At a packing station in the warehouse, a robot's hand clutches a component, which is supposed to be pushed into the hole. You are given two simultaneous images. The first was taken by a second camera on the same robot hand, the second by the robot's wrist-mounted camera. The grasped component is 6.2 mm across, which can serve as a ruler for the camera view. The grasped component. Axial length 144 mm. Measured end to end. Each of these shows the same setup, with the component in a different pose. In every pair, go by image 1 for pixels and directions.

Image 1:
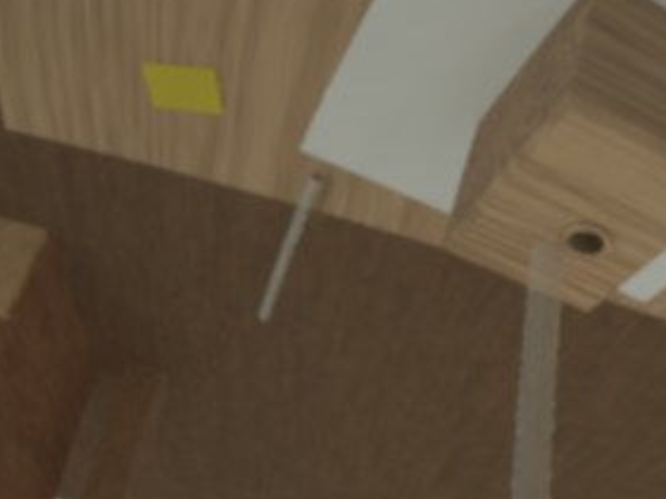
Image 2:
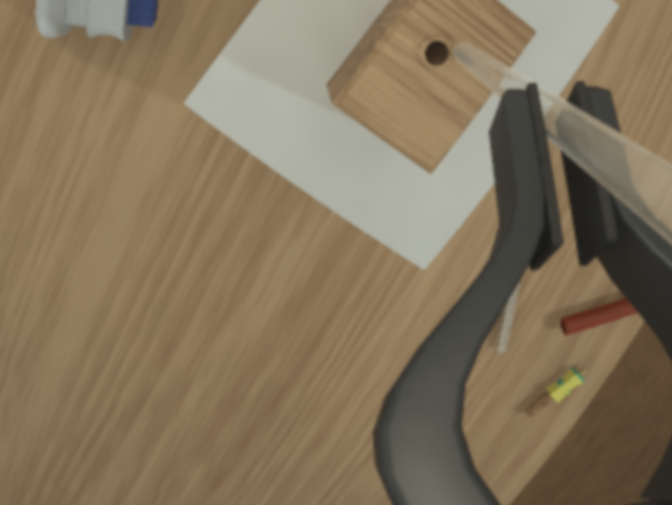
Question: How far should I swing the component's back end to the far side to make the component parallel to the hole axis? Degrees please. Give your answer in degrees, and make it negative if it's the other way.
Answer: 3
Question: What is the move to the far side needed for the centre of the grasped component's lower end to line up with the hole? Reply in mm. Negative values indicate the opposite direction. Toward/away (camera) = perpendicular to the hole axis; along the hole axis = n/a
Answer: -2.0
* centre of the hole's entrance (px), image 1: (586, 242)

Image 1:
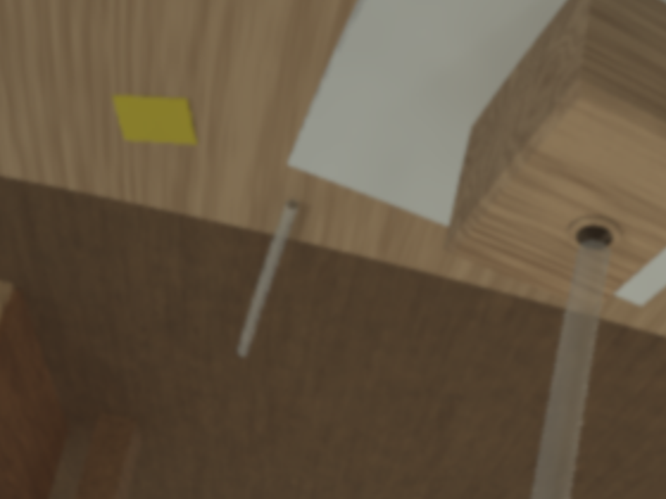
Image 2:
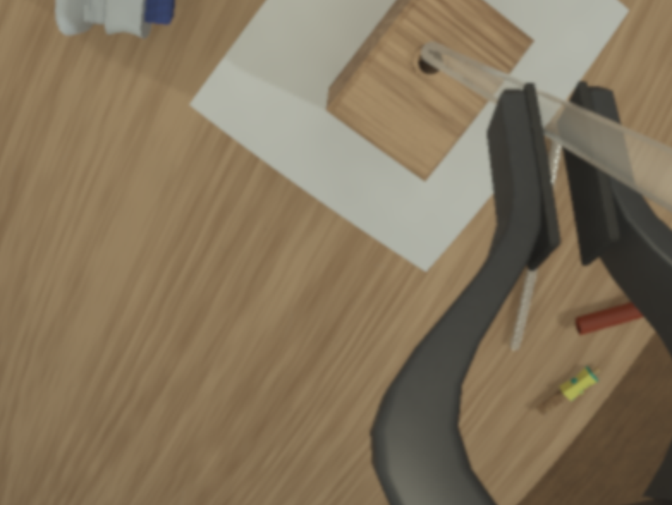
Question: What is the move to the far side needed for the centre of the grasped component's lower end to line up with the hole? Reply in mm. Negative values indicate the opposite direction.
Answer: -3.0
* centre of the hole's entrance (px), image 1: (594, 237)

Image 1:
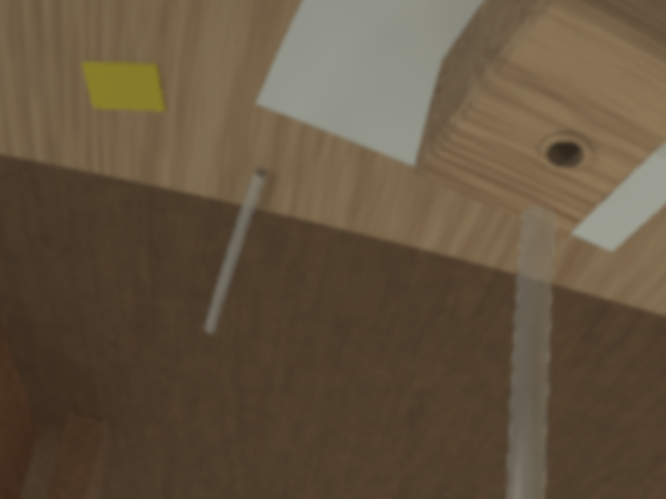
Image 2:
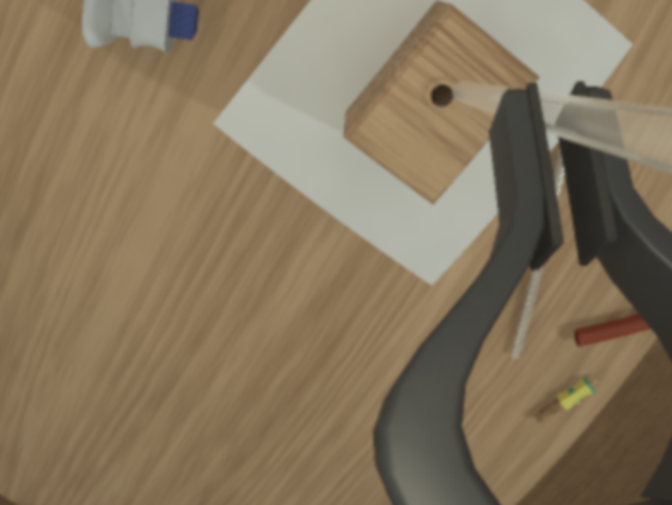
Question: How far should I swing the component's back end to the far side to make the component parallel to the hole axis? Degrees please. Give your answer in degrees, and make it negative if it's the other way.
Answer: -8
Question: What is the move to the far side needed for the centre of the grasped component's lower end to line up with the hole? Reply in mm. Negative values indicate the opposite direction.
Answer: -4.3
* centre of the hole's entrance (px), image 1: (565, 154)

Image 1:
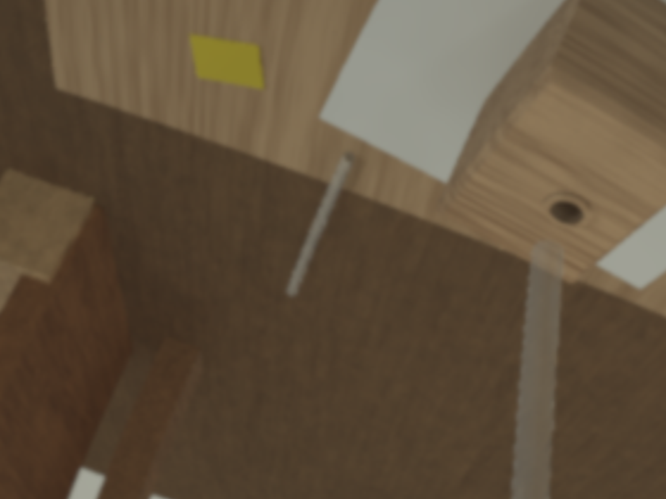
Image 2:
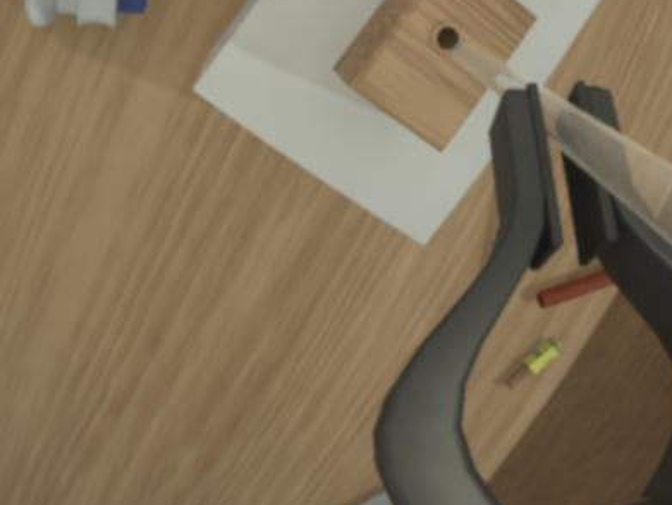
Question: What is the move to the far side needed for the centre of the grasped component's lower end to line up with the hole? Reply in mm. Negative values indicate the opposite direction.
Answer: 2.5
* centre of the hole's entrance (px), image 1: (566, 212)
